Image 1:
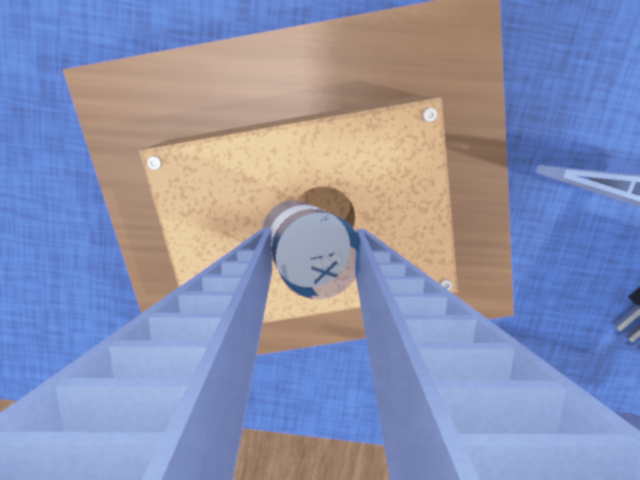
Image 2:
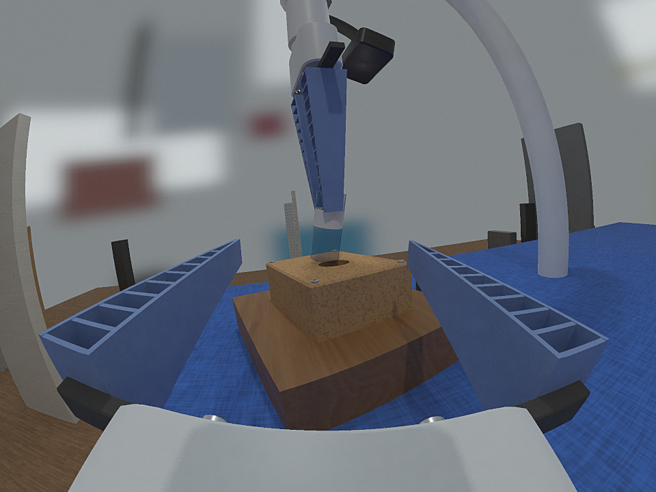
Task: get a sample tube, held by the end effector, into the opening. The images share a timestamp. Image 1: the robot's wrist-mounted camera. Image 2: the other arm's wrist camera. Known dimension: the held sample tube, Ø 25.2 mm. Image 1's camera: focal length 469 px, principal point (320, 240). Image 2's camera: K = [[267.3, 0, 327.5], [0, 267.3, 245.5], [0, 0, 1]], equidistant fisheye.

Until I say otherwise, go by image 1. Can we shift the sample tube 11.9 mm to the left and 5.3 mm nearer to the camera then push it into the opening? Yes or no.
No. That move goes the wrong way. Tilt the sample tube's back end 9.6° to the left and 10.5° further from the camera, pivoting on its tip. Move the sample tube 11.9 mm to the right and 5.3 mm nearer to the camera. Then push it straight in.
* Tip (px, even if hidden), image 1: (293, 231)
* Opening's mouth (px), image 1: (322, 218)
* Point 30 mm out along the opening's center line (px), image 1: (324, 241)
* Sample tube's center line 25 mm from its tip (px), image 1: (302, 239)
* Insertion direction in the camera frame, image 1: [-0.01, -0.31, 0.95]
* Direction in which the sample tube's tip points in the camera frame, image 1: [-0.19, -0.14, 0.97]
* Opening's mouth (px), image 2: (333, 263)
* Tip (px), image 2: (324, 258)
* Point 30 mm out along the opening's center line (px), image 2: (330, 228)
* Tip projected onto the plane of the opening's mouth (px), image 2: (324, 262)
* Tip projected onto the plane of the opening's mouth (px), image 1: (293, 228)
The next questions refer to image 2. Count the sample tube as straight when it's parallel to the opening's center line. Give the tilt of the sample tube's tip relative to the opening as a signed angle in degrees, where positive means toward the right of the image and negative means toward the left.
-12.3°
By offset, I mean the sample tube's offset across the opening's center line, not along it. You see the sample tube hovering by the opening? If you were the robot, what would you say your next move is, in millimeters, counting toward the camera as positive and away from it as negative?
+10.5 mm
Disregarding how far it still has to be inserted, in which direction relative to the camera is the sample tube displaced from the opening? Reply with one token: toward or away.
away
